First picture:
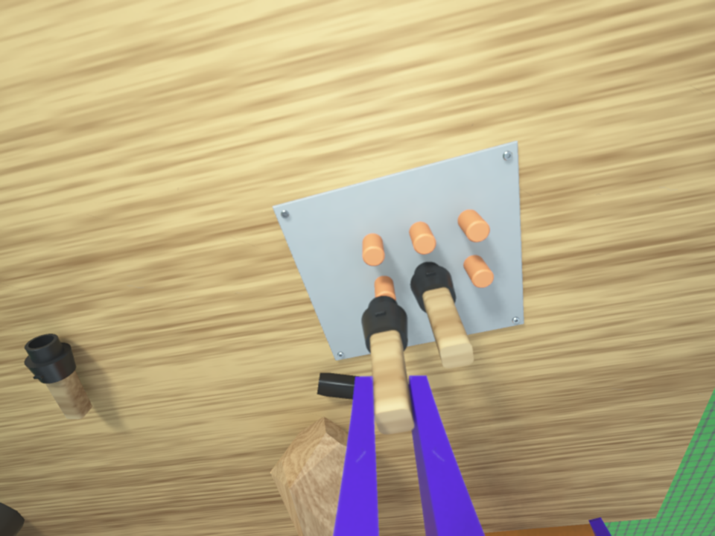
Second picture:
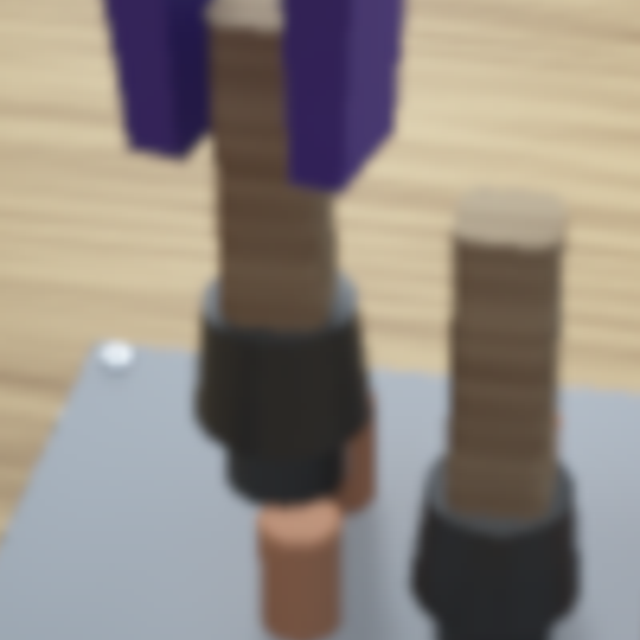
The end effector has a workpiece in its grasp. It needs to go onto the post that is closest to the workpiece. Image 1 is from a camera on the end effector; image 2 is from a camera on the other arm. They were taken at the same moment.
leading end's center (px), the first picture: (383, 307)
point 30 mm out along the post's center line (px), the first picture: (389, 336)

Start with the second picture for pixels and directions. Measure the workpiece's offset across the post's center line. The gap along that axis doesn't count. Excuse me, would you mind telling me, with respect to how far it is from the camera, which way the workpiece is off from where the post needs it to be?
Too far from the camera
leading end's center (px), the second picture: (285, 472)
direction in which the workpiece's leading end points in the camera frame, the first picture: [0.01, -0.48, 0.88]
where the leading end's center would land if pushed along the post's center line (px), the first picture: (382, 300)
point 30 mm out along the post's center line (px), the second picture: (293, 334)
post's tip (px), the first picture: (385, 300)
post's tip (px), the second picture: (299, 518)
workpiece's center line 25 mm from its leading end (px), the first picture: (386, 338)
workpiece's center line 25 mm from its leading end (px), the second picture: (280, 316)

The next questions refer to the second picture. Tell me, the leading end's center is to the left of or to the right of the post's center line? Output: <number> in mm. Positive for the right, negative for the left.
-2

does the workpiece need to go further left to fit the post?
no
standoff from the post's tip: 7 mm
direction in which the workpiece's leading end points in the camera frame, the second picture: [0.05, 0.81, 0.58]
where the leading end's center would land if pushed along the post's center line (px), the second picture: (287, 513)

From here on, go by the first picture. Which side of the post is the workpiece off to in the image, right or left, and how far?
Left, 2 mm

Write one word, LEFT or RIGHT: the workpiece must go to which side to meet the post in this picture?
RIGHT
